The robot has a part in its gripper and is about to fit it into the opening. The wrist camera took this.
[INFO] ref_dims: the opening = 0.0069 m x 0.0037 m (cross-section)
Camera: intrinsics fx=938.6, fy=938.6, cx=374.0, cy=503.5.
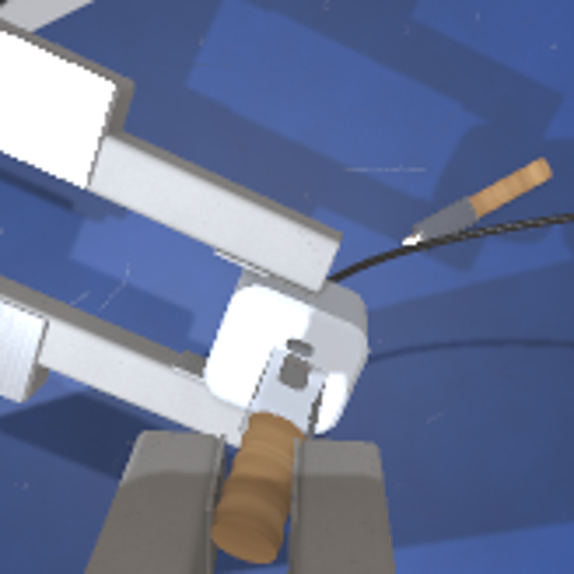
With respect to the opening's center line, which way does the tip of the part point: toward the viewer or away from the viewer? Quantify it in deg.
1 deg away

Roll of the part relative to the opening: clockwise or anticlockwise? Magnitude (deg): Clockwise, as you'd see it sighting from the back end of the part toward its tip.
Can't tell exactly from this view: probably between 24 deg clockwise and 7 deg anticlockwise. A closer look or another angle would help.

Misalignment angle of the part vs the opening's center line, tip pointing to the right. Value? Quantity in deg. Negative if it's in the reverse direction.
+3

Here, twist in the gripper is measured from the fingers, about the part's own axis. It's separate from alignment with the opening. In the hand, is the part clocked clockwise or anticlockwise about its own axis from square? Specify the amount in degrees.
Hard to tell from this view: probably between 45 deg clockwise and 14 deg clockwise. A closer look or another angle would help.
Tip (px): (297, 363)
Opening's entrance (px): (299, 348)
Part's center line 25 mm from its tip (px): (285, 402)
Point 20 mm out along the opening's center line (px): (295, 377)
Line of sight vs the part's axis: 20 deg

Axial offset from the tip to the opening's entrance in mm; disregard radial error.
Can't tell exactly at this size: roughly 3 to 27 mm. A closer look would help.
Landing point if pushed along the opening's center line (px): (299, 348)
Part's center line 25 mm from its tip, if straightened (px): (291, 404)
